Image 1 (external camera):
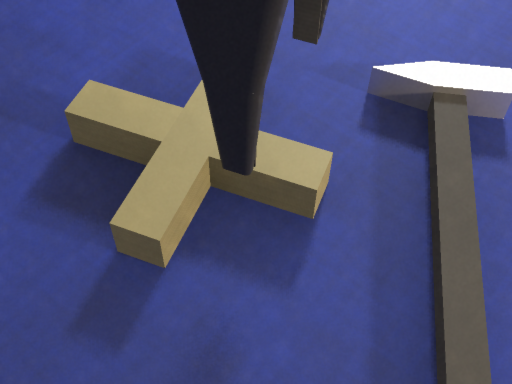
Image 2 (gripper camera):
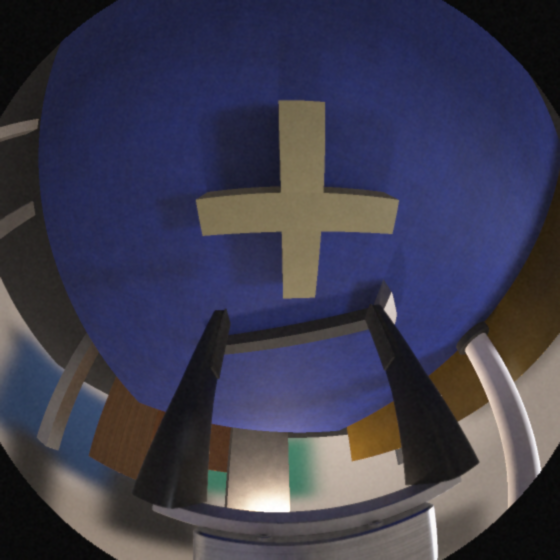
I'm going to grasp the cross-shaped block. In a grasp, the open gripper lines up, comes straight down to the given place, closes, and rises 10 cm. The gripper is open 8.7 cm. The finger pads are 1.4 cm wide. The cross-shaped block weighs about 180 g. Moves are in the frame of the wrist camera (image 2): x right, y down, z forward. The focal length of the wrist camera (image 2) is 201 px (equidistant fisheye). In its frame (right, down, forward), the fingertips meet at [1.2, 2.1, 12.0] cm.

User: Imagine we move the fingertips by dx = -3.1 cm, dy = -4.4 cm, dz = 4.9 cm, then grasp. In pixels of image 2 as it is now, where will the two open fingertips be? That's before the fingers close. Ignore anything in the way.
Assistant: [208, 255] and [308, 251]

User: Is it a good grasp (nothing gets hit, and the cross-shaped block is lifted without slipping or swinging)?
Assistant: No.

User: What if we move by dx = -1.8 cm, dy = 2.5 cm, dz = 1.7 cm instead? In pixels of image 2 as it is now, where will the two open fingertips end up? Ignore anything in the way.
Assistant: [212, 344] and [332, 342]

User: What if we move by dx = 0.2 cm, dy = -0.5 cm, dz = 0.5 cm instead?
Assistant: [233, 307] and [366, 302]
